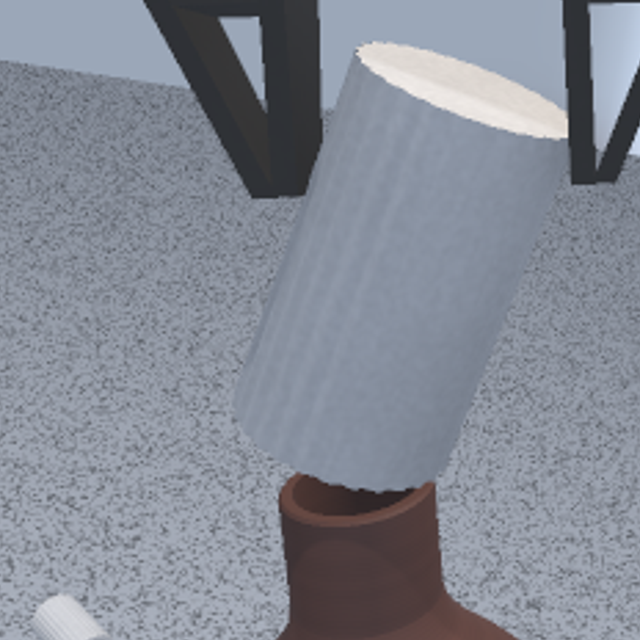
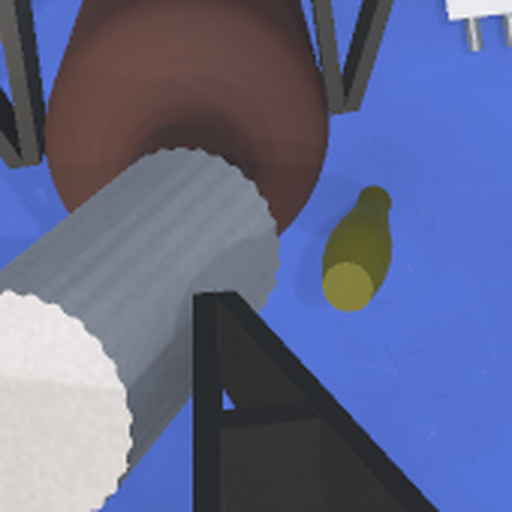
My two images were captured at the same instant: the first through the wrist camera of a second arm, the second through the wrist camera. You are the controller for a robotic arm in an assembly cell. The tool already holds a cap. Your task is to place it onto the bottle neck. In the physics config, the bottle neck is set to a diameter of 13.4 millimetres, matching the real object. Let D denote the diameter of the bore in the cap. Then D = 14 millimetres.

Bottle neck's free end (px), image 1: [356, 484]
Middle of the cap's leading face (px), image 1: [343, 426]
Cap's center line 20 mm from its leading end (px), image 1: [420, 219]
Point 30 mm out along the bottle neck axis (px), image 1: [323, 150]
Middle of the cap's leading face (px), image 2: [191, 240]
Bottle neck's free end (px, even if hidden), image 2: [185, 219]
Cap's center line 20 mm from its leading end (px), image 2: [95, 337]
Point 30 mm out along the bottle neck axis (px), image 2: [180, 364]
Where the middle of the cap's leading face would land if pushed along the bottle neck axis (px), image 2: [191, 218]
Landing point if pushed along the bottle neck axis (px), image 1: [348, 484]
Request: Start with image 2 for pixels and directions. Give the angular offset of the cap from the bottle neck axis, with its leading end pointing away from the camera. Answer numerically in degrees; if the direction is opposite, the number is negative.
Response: -2
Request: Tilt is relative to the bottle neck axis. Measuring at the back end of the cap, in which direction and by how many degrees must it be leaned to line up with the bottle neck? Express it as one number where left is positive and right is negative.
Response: -24°
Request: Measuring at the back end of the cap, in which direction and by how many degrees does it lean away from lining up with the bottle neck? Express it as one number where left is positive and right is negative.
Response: +24°
